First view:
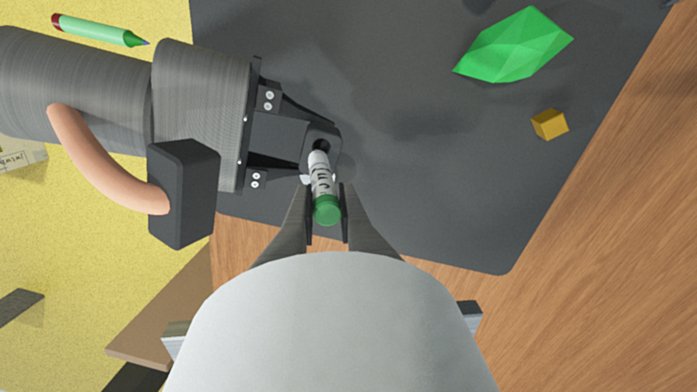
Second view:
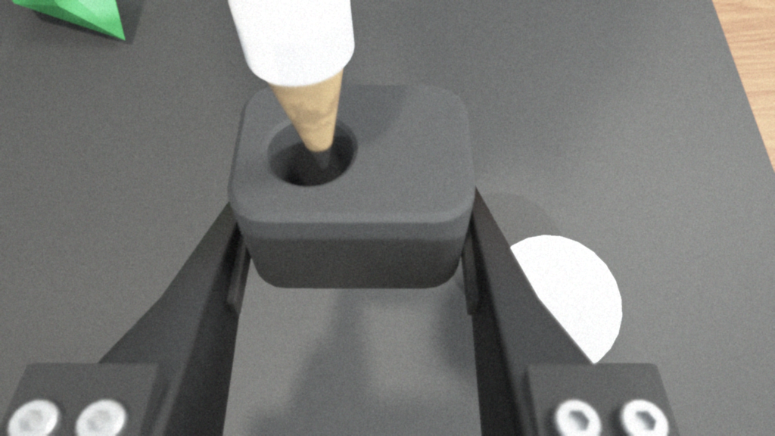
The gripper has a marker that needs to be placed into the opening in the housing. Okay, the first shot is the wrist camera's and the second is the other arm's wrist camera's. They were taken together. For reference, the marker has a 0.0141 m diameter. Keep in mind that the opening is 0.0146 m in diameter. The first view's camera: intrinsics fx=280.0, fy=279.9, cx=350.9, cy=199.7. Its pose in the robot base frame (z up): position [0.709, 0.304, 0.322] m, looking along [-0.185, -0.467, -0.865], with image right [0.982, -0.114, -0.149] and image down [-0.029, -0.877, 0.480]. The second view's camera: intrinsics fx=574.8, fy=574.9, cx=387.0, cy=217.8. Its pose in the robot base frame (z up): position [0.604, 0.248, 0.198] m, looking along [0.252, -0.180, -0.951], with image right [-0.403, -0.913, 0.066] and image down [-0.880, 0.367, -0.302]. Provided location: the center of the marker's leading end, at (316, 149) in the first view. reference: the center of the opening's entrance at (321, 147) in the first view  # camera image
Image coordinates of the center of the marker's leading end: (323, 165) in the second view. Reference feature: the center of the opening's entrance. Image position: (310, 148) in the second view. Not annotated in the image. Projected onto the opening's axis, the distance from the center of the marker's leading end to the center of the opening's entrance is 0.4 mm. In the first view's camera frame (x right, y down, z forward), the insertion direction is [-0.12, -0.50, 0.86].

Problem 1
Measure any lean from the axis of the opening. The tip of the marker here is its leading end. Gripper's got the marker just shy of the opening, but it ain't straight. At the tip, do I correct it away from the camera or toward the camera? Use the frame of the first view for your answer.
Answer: Toward
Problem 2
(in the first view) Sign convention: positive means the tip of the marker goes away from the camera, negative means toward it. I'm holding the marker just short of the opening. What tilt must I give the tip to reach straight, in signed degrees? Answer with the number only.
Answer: -2.0
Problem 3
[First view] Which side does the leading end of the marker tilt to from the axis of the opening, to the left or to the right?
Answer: left
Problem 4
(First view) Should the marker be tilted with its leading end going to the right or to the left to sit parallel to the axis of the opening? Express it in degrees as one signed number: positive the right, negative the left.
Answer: 2.4
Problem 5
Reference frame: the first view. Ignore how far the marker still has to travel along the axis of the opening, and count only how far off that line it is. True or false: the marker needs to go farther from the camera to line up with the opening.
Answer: False
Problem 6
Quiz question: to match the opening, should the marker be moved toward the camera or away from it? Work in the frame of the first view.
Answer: Toward it
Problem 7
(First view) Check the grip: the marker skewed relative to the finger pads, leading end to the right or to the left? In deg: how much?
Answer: 4.0° left
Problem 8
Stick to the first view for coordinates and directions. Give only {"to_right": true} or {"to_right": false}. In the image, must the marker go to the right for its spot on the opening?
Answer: {"to_right": true}
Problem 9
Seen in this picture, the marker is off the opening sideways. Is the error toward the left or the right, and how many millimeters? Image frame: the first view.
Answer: Toward the left, 4.4 mm
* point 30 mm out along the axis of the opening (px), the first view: (322, 161)
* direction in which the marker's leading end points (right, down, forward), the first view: [-0.17, -0.47, 0.87]
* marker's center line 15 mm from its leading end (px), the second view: (309, 97)
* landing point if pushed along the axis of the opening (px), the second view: (323, 166)
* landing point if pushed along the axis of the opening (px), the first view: (316, 149)
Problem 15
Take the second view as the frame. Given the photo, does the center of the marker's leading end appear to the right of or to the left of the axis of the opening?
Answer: right
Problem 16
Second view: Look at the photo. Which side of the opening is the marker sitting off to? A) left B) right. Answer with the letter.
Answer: B
